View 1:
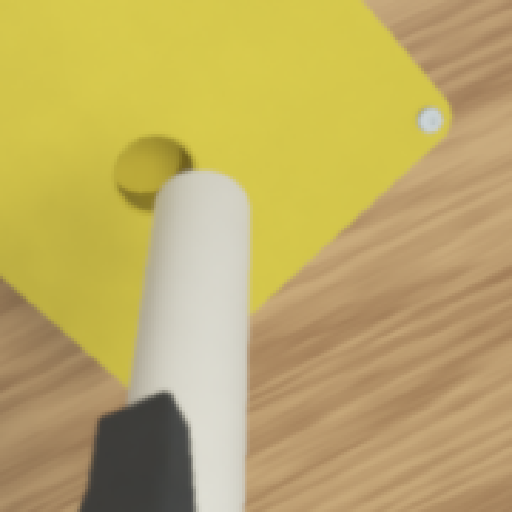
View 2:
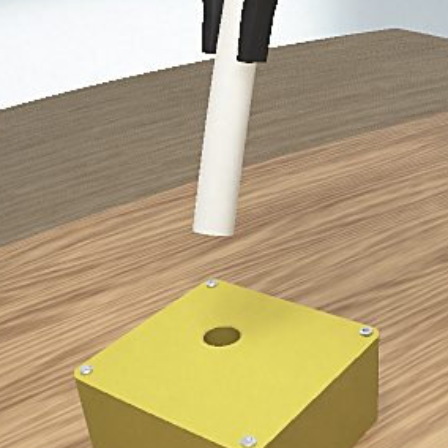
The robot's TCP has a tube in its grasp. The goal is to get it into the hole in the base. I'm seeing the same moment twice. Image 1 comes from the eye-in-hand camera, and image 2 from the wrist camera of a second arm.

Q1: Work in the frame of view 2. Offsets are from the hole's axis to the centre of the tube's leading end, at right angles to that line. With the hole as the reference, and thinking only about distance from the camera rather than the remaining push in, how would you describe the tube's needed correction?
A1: Further from the camera

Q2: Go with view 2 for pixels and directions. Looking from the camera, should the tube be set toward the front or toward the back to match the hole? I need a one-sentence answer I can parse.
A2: It should be set toward the back.

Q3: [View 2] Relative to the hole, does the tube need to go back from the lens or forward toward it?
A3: Back from the lens, 6 mm.

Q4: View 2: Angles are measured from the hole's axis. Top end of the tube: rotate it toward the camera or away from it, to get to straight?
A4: Toward

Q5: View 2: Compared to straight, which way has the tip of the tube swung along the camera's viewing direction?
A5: Toward the camera

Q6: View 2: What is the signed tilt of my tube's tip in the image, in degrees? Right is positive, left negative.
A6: -12°

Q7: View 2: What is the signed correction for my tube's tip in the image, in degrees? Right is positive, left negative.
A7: 12°

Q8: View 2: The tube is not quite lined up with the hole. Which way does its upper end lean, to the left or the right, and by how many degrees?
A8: To the right, 12°
